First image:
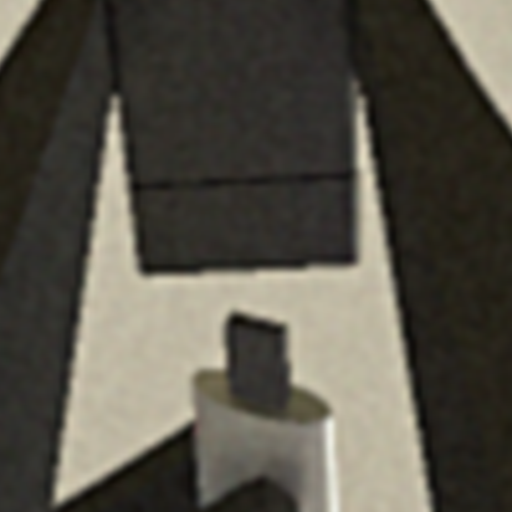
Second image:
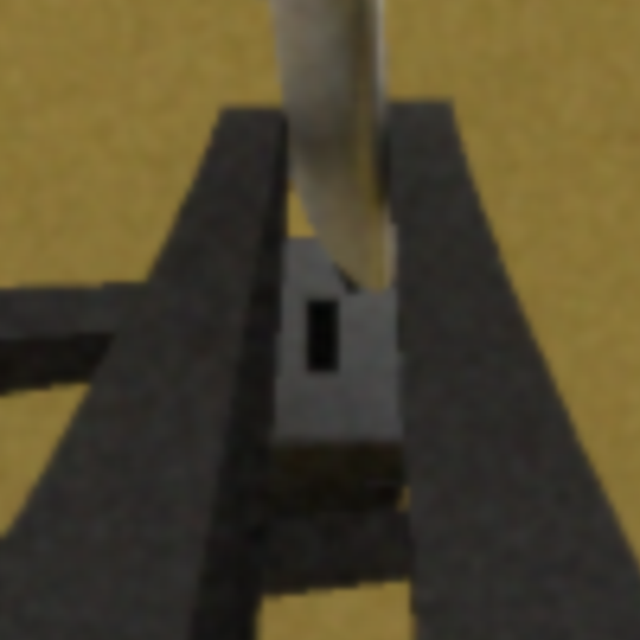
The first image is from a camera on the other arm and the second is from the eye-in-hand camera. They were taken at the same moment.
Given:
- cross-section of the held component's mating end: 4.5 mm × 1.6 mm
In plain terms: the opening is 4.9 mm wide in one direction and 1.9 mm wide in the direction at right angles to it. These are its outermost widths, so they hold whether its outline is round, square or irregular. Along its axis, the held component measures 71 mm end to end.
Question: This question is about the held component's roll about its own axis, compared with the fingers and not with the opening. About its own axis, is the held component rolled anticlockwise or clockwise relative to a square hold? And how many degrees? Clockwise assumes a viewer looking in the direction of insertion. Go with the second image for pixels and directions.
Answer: Anticlockwise, 23 deg
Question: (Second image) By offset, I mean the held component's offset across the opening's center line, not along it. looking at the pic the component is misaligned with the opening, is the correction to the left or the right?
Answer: to the left
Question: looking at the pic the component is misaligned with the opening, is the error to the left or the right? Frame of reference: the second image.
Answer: to the right
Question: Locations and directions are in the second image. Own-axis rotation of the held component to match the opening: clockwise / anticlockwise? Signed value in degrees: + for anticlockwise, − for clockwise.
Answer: -23
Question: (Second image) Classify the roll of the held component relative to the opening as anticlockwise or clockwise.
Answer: Anticlockwise
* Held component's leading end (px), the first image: (255, 323)
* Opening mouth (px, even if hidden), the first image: (247, 212)
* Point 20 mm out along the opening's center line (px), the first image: (263, 415)
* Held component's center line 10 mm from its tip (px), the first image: (262, 426)
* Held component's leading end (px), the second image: (345, 260)
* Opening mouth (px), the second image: (322, 335)
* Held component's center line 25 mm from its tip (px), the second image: (326, 42)
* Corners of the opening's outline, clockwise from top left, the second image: (306, 300), (335, 300), (337, 370), (308, 371)
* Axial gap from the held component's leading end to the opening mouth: 11.6 mm
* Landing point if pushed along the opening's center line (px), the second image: (338, 336)
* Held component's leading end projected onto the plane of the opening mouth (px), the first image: (245, 201)
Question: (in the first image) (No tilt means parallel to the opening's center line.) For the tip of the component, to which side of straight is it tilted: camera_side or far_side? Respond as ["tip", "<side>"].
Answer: ["tip", "far_side"]
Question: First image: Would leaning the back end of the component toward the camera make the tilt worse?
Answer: Yes
